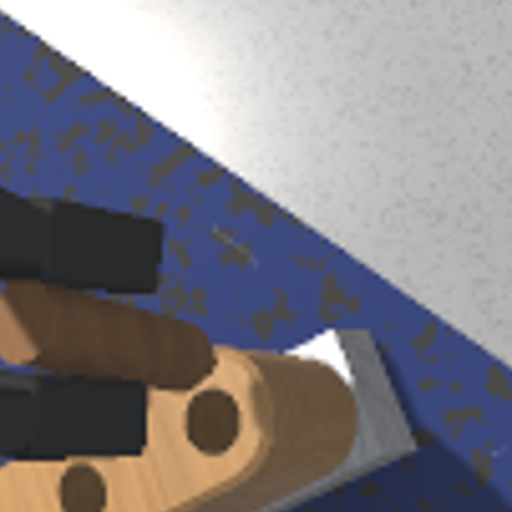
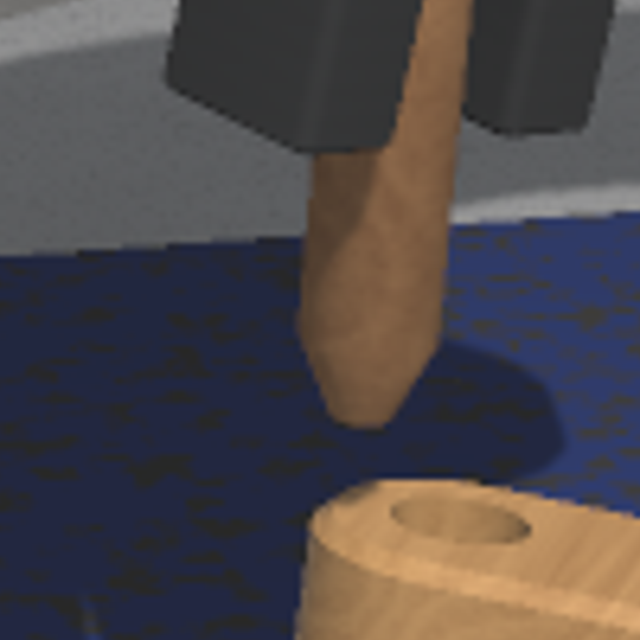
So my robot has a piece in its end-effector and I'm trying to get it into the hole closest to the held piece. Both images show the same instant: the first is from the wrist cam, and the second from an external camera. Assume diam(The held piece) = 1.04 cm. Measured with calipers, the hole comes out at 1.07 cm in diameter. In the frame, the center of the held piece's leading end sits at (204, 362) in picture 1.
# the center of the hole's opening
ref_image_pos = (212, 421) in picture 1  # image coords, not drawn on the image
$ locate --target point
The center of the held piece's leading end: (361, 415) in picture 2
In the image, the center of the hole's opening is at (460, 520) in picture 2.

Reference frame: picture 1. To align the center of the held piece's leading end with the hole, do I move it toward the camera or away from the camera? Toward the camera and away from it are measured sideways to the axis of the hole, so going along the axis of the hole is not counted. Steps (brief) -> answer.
Picture 1: tip at (204, 362), hole at (212, 421)
Picture 2: tip at (361, 415), hole at (460, 520)
Let g be the gap along the axis, d the offset away from picture 1's camera, and s the offset downward in picture 1
s ≈ -9.0 mm
In picture 1 it looks 1.3 mm out along the axis: 0.54 g + 0.84 d + 0.04 s = 1.3
In picture 2 it looks 6.5 mm out along the axis: 0.95 g - 0.19 d + 0.25 s = 6.5
Solving: g = 8.5 mm, d = -3.5 mm
Answer: away
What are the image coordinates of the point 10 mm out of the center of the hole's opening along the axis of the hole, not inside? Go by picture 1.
(176, 421)
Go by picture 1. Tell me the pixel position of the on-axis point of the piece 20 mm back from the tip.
(125, 344)
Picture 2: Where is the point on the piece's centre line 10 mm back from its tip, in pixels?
(372, 286)
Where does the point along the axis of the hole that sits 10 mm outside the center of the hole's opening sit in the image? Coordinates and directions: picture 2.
(479, 392)
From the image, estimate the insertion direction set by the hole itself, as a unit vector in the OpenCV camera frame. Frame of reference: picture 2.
[-0.13, 0.96, 0.26]
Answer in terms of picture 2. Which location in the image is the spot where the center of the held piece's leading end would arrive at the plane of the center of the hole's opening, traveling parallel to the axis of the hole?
(345, 524)
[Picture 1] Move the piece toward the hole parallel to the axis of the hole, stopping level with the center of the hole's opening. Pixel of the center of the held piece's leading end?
(234, 365)
